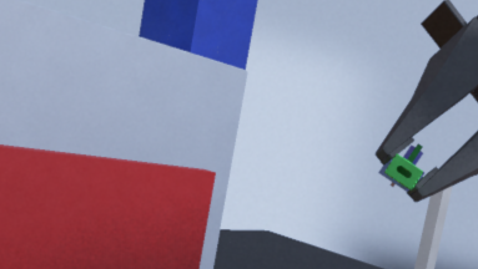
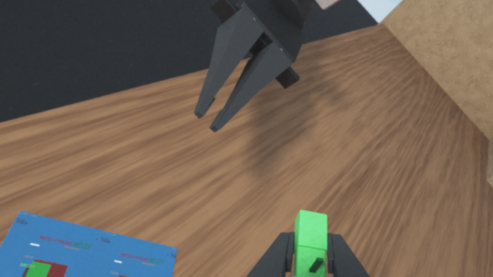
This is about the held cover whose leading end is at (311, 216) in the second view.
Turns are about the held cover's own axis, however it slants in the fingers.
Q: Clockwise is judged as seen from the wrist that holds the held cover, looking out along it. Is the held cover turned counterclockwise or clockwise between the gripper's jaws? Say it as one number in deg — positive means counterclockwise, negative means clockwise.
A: -16.4
